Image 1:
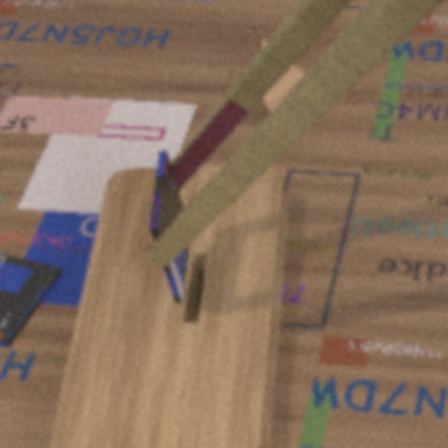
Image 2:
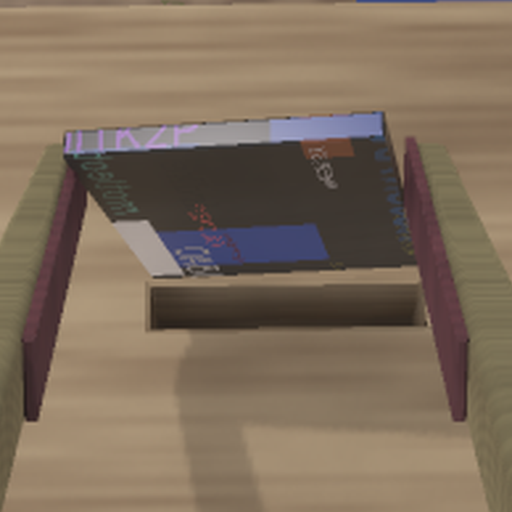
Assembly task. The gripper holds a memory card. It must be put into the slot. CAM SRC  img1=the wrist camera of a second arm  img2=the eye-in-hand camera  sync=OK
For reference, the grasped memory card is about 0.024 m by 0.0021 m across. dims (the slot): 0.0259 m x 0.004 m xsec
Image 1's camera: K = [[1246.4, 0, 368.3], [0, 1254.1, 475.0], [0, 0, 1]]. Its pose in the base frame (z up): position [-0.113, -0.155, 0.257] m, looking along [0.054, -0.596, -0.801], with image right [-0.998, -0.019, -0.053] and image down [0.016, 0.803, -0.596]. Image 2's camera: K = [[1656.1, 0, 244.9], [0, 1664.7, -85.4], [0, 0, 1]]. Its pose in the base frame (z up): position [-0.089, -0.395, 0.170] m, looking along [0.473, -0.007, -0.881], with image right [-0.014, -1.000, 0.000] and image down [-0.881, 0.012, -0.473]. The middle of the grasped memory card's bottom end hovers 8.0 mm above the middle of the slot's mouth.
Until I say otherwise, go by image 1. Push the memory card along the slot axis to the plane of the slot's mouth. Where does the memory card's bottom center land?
(188, 287)

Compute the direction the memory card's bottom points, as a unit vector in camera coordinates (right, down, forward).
[0.06, 0.45, 0.89]

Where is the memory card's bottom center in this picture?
(183, 266)

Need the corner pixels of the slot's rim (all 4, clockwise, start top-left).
(192, 253), (206, 253), (197, 321), (182, 321)

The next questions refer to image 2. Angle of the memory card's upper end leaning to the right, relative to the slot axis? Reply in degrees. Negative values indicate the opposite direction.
-10

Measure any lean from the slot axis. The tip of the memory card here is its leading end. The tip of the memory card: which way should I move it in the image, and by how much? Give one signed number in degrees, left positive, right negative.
10°

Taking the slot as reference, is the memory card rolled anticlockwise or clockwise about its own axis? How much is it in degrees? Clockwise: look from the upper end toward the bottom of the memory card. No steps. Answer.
1° clockwise

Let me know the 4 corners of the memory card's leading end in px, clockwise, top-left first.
(155, 257), (417, 243), (418, 267), (154, 279)

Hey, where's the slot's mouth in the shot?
(288, 304)

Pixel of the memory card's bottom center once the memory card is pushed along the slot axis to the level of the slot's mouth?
(283, 286)

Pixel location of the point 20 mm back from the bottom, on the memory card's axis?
(248, 188)

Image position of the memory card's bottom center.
(284, 262)

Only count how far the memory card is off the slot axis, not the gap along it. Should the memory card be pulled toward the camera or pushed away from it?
pulled

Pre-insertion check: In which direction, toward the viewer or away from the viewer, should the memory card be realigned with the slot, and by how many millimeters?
Toward the viewer, 2 mm

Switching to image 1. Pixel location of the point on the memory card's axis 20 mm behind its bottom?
(168, 218)

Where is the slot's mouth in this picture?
(195, 286)
